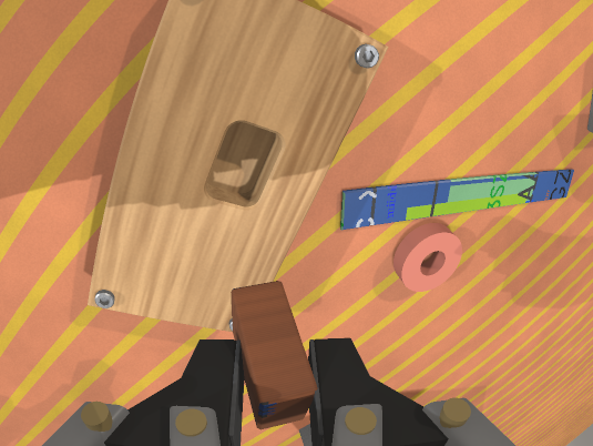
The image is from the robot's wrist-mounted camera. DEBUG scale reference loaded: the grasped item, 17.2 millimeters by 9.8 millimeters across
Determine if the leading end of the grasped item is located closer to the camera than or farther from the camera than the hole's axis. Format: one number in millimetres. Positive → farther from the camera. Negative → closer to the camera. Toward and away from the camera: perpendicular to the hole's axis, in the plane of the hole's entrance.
11.2
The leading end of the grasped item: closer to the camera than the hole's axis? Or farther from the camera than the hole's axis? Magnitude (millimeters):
farther, 11.2 mm
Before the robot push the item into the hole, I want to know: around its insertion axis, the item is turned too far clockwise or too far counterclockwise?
Too far counterclockwise
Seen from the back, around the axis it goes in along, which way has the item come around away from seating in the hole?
Counterclockwise
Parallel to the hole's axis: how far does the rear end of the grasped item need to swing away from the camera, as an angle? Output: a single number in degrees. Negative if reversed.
-17
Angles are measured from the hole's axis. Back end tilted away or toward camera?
away
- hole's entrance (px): [244, 167]
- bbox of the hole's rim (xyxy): [202, 119, 287, 210]
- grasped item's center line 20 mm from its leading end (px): [281, 399]
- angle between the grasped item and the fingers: 24 deg
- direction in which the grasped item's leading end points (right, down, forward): [-0.26, -0.75, 0.61]
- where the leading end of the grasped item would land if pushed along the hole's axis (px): [229, 209]
